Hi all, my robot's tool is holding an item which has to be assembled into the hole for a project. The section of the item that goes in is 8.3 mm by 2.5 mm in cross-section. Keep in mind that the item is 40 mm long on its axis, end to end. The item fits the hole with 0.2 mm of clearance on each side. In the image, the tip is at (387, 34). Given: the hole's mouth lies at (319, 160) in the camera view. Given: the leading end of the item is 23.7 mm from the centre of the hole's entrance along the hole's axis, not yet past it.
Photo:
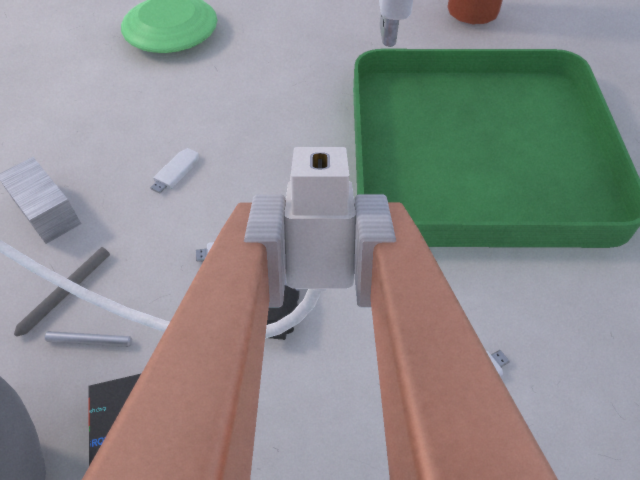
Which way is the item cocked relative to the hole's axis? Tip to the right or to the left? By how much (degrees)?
3° left
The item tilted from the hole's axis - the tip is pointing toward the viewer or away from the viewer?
away
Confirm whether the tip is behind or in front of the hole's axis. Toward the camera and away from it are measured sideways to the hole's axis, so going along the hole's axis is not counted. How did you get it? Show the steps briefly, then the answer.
Tip at (387, 34), hole at (319, 160)
Gap along the axis ≈ 23.7 mm
Pushed straight in, it lands at (380, 157)
Its miss has a component of 4.4 px away from the viewer
Scale that way ≈ 1.73 px/mm
Offset = 4.4 / 1.73 = 2.5 mm
Final answer: behind
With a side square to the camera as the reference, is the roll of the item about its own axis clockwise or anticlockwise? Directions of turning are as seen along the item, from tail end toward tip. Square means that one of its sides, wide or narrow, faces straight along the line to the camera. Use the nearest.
anticlockwise
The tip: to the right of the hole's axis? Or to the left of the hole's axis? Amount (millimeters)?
12.2 mm right
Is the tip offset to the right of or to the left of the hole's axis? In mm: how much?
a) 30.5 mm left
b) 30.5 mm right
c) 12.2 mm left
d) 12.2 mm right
d
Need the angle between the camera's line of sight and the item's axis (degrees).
59
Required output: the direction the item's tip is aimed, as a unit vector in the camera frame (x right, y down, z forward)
[-0.02, 0.62, 0.78]
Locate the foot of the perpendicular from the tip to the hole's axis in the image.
(319, 36)
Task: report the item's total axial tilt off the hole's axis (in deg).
23
